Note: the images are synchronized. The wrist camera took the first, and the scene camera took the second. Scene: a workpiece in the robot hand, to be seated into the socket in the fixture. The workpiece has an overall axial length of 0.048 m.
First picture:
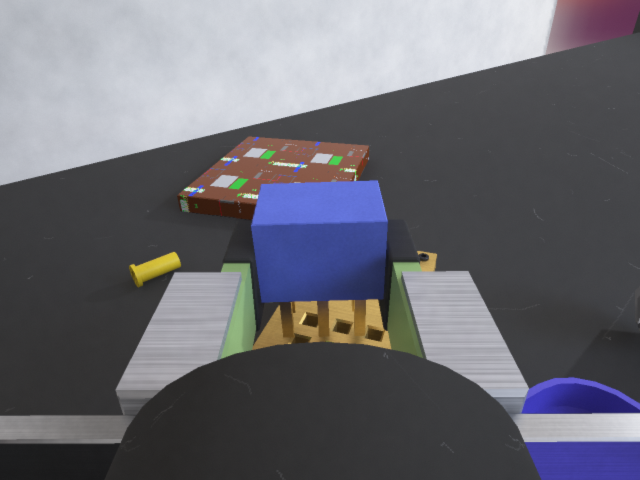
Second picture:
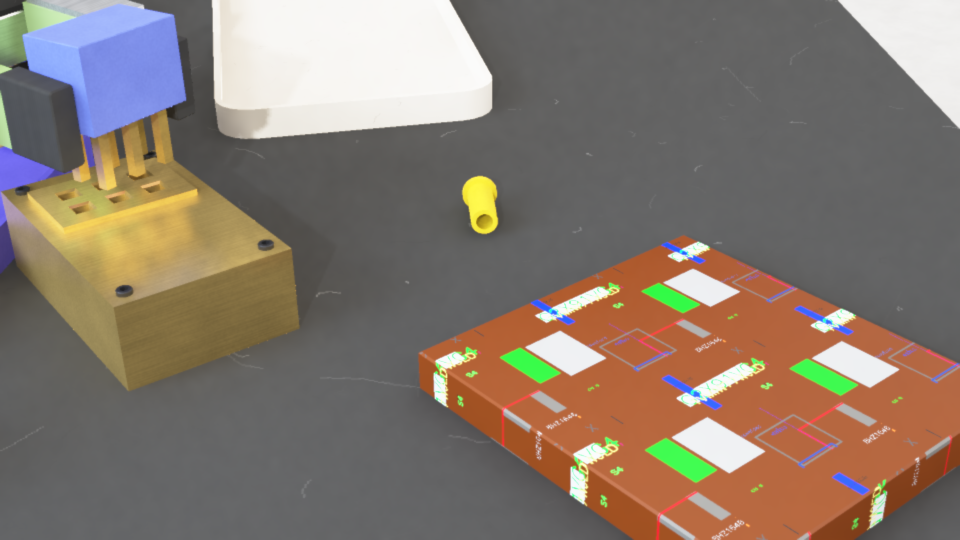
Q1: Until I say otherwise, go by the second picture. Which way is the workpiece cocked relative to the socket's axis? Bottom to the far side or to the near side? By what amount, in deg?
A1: near side, 1°

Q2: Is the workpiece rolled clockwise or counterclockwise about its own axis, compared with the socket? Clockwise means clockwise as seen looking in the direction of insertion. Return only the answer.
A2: counterclockwise

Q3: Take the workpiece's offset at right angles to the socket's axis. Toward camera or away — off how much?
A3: 1.0 mm away from the camera.

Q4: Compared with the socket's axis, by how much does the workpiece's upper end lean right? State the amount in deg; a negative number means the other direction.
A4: 0

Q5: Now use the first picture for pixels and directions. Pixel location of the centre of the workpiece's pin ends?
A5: (323, 320)

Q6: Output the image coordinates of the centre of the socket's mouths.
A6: (337, 337)

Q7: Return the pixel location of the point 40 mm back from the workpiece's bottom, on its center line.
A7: (320, 223)

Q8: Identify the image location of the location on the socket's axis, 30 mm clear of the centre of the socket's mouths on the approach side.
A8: (336, 268)

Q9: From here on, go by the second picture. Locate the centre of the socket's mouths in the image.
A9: (111, 190)

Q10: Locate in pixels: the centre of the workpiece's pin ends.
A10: (124, 169)

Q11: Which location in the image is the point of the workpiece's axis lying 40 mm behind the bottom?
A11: (103, 49)

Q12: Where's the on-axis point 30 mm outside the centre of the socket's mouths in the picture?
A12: (96, 102)

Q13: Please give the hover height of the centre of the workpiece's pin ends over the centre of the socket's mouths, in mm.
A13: 6.1 mm

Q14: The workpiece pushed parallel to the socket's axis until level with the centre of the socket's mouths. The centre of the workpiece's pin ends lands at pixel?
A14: (127, 187)

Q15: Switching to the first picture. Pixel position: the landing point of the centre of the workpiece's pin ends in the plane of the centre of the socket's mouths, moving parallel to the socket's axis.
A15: (324, 333)
